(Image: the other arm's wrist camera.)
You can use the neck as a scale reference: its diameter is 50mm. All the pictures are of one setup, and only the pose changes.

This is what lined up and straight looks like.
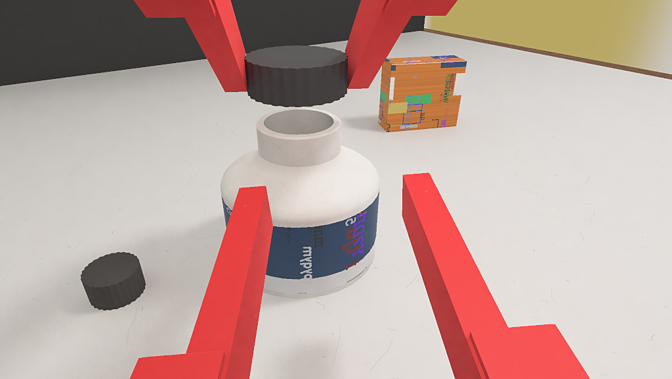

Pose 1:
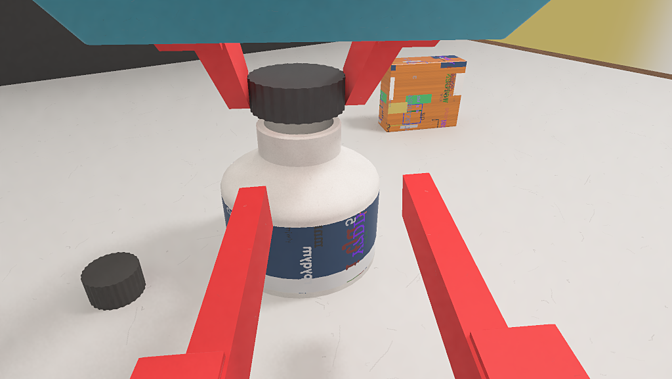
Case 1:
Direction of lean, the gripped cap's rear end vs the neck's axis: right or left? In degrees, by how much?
0°
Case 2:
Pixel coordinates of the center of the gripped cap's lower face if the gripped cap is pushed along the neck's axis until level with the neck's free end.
(298, 116)
